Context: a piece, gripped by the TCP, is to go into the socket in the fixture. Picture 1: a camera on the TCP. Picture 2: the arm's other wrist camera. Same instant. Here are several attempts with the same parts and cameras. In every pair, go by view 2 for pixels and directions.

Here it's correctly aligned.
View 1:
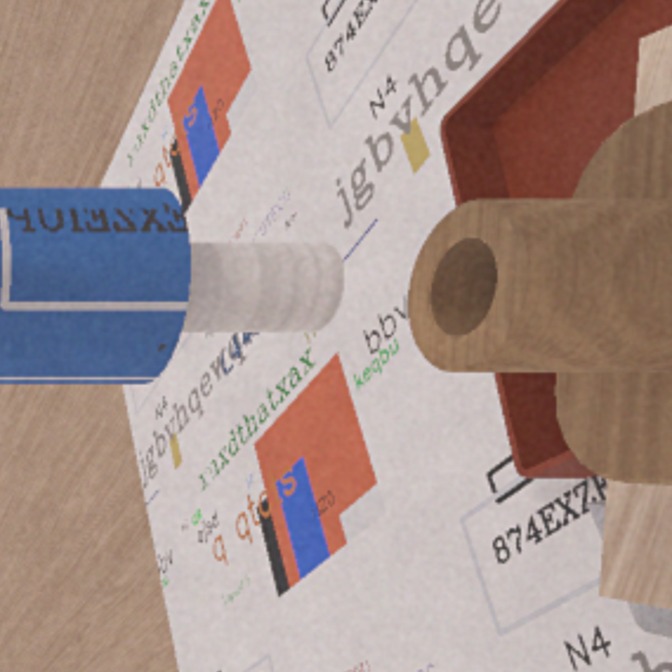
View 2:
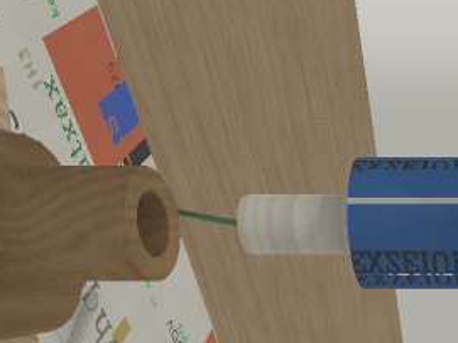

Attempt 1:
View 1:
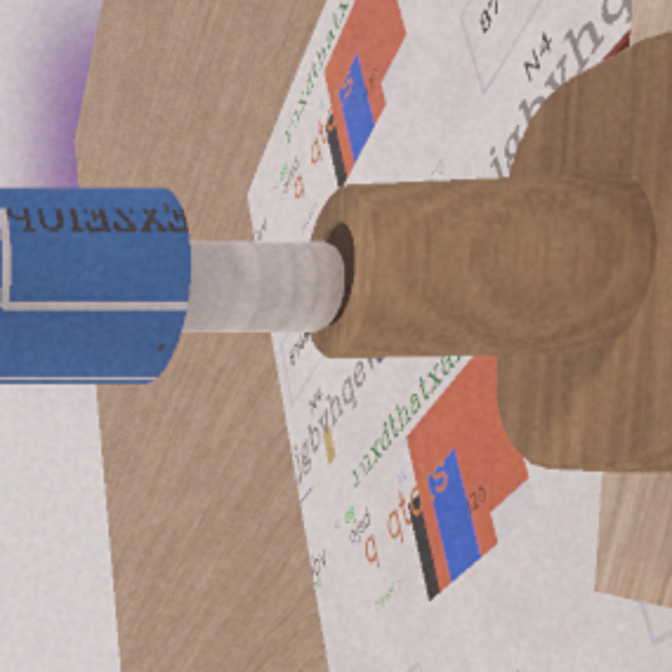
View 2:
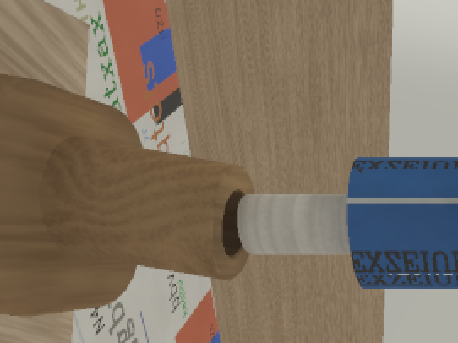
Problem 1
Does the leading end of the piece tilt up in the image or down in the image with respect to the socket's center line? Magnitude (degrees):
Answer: Down, 10 degrees
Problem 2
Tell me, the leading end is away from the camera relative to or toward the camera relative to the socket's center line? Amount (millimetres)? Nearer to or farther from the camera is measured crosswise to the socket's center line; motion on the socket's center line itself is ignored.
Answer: Away, 1.6 mm
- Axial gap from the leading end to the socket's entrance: 1.5 mm

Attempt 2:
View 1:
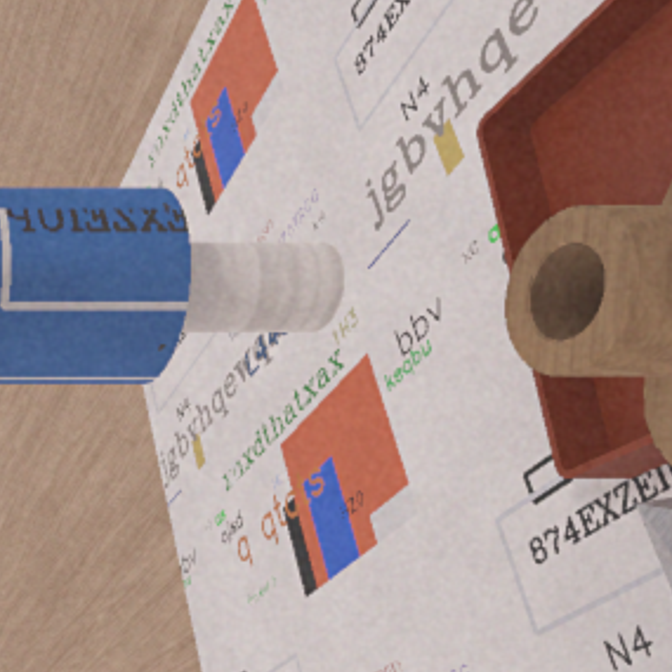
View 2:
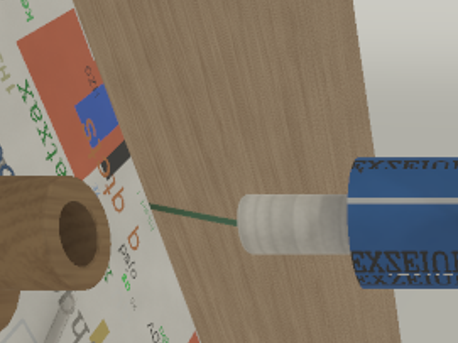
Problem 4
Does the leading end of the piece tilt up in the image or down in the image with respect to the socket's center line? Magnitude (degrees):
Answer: 0 degrees
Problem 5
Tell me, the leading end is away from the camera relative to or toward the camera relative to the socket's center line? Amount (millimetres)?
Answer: Toward, 0.2 mm
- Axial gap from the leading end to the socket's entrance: 29.8 mm

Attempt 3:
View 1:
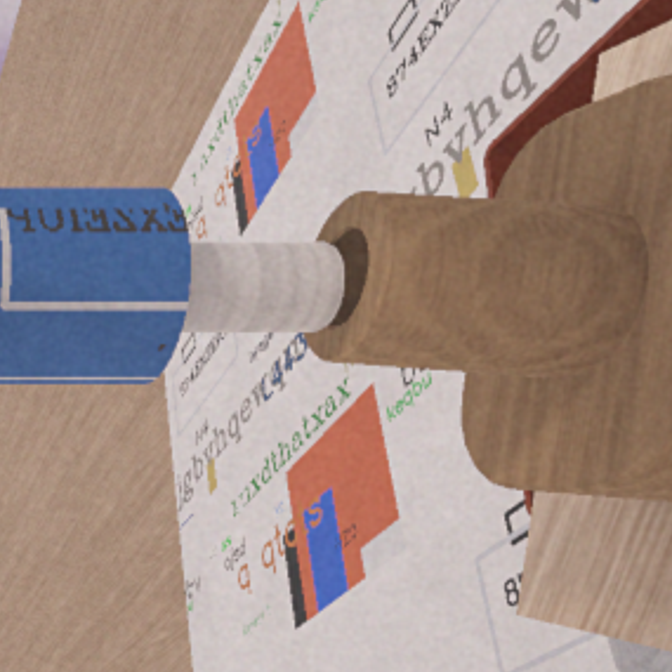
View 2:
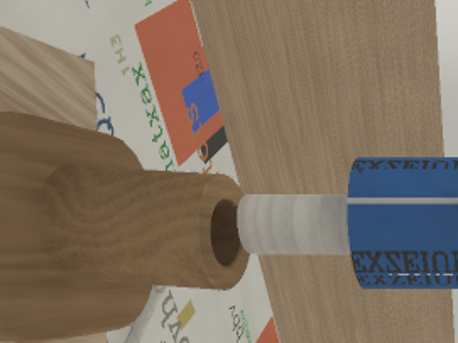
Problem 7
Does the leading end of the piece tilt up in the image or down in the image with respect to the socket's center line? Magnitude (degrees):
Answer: Down, 4 degrees
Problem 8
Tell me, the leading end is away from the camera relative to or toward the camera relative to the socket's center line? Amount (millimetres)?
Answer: Away, 1.6 mm
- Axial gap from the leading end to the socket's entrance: 3.0 mm

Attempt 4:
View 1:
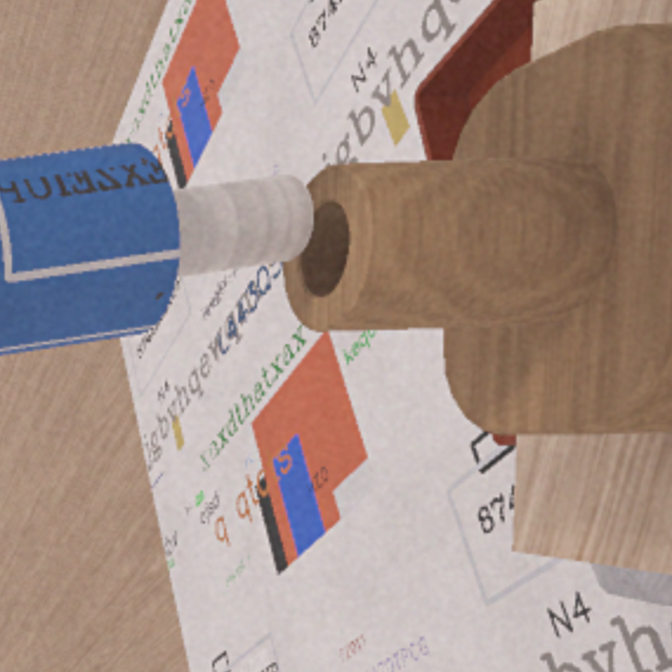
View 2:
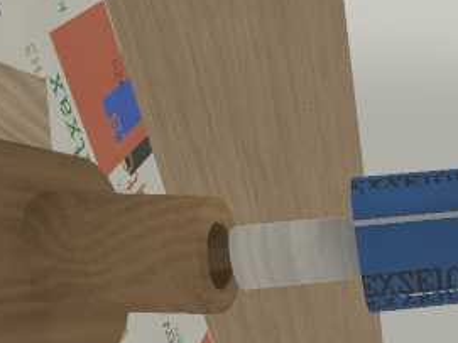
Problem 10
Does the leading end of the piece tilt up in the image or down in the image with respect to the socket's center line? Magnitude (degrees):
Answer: Down, 7 degrees
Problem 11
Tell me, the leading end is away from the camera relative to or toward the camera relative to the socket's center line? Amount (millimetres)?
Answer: Toward, 3.9 mm
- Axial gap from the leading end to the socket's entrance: 4.2 mm
